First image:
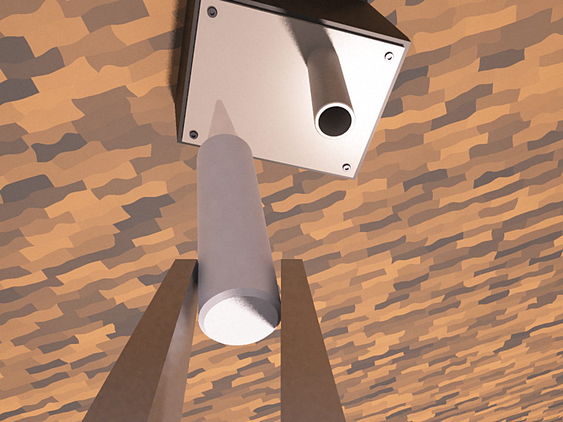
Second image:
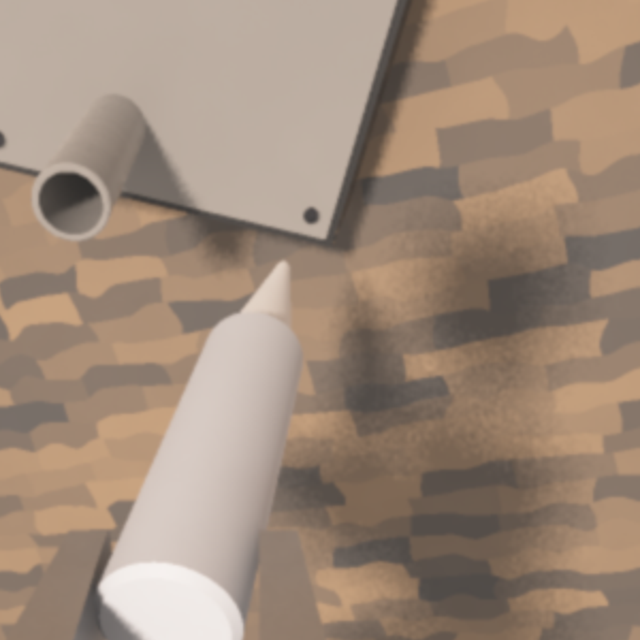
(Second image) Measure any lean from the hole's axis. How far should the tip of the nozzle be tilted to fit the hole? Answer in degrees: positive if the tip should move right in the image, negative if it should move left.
-8°

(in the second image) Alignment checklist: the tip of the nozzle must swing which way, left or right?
left

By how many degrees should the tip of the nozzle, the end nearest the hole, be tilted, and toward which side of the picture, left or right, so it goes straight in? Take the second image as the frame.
8° to the left

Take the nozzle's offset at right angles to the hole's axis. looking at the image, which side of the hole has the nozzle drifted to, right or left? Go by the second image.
right

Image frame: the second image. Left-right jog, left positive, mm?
42 mm
